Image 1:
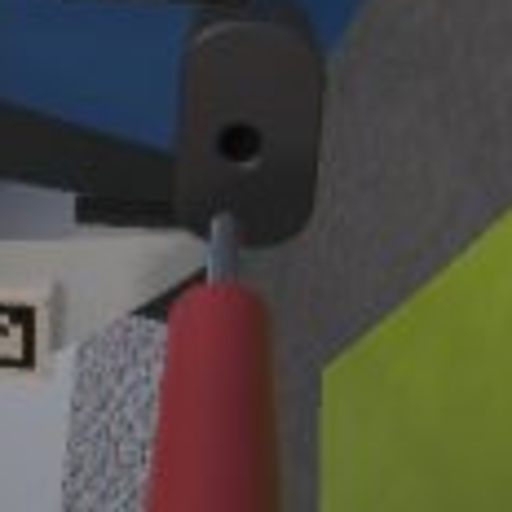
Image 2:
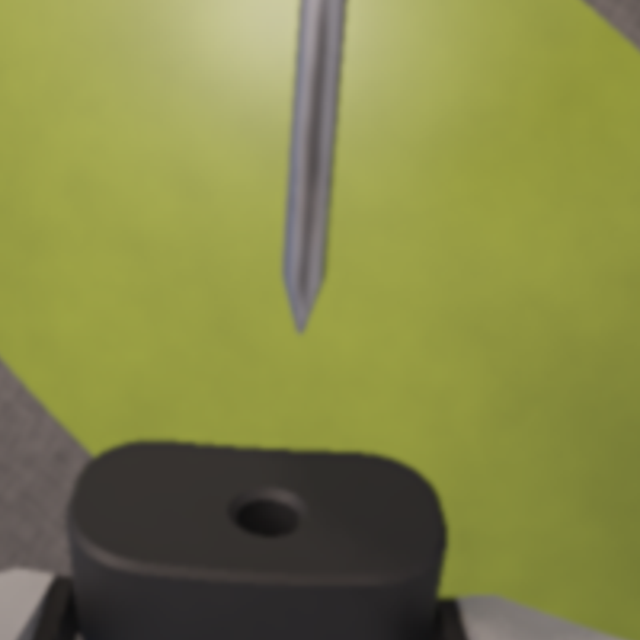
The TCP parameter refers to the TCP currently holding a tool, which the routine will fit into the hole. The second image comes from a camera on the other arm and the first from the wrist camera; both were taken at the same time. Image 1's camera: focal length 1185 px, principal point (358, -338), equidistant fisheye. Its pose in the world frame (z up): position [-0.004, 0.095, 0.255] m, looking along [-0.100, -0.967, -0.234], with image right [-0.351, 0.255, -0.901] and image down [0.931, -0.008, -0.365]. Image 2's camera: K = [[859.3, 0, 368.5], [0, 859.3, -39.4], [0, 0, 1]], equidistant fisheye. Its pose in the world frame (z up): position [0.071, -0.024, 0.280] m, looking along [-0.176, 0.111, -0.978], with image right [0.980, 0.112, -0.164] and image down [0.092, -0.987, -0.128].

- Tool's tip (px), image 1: (226, 212)
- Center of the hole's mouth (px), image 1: (240, 146)
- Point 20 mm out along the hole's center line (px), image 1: (240, 194)
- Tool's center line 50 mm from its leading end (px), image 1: (218, 406)
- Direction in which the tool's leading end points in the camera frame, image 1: [-0.09, 0.07, 0.99]
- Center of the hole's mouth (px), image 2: (268, 511)
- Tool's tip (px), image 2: (300, 332)
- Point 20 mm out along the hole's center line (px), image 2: (276, 341)
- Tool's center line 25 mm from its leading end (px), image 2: (320, 44)
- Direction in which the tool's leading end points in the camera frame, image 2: [-0.08, 0.99, 0.07]
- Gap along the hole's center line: 22 mm
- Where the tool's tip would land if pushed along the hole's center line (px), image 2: (288, 523)
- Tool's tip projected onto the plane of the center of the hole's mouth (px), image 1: (227, 156)

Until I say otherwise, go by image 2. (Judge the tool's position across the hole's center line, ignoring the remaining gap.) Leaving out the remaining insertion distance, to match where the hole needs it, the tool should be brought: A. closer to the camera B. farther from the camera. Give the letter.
B

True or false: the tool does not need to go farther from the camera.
False

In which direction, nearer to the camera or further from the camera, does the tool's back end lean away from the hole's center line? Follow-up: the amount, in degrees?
Nearer, 1 deg

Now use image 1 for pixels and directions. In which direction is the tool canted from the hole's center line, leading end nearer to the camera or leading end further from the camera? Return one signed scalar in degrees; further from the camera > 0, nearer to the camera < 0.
0

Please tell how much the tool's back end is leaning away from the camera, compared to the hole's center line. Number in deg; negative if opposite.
0
